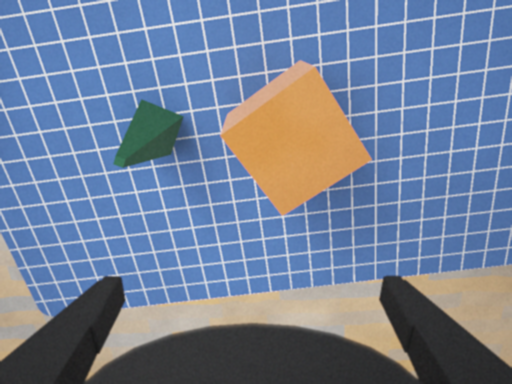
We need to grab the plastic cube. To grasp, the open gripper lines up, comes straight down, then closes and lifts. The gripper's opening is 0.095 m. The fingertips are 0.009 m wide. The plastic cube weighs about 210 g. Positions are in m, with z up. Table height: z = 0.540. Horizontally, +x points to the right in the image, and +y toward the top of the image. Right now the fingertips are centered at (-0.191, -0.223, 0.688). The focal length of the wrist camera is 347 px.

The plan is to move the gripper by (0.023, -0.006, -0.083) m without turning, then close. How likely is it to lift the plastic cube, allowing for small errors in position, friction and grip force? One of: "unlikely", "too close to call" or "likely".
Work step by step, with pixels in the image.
Open fingertips: (211, 205) and (369, 205)
Their height above the table: 0.065 m
Way in: clear.
Between the pads: nothing. They close 0.003 m short of it.
Answer: unlikely

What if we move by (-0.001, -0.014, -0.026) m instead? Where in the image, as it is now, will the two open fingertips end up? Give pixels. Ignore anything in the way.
(146, 275) and (354, 275)

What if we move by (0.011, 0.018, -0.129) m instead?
(199, 145) and (336, 145)
